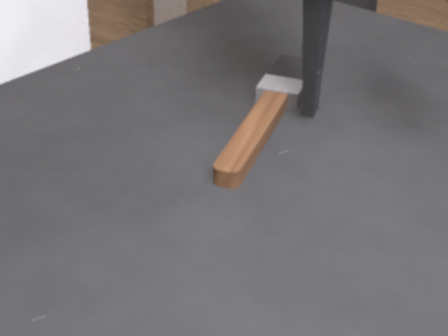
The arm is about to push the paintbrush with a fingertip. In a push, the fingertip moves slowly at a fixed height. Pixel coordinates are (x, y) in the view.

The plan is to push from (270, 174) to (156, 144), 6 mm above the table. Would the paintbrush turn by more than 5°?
Yes.
